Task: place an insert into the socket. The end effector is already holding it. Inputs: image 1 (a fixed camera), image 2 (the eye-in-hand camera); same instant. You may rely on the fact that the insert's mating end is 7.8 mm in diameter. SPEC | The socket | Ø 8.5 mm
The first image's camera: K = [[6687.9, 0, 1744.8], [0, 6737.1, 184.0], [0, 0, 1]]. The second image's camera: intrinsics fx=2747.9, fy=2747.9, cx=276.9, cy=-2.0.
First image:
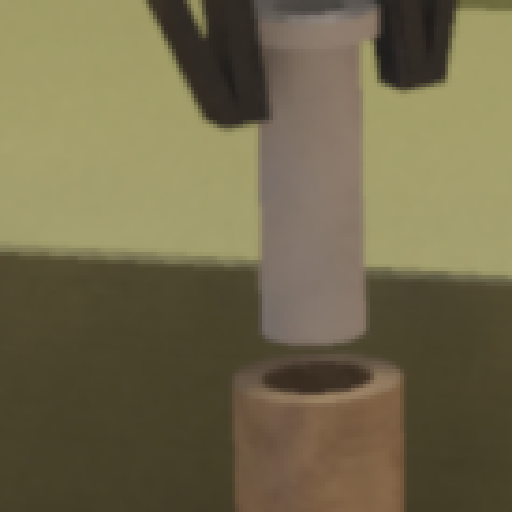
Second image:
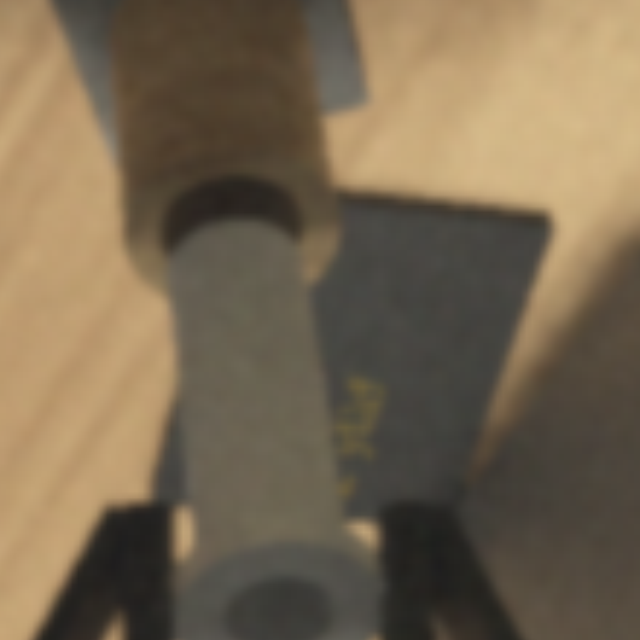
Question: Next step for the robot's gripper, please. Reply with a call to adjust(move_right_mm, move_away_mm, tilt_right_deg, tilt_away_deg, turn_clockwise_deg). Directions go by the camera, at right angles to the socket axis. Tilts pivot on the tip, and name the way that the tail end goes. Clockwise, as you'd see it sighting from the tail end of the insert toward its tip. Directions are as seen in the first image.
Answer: adjust(0.2, -0.1, 0, 0, 0)
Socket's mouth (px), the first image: (317, 378)
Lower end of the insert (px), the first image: (313, 329)
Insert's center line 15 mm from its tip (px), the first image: (309, 139)
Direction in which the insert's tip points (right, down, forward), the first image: [-0.04, 0.96, 0.27]
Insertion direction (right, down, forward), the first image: [-0.03, 0.96, 0.27]
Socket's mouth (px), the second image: (232, 231)
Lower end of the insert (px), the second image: (235, 272)
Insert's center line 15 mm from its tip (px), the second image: (260, 464)
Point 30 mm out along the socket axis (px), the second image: (281, 630)
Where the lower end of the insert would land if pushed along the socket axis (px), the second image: (230, 228)
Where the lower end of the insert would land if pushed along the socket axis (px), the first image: (314, 377)
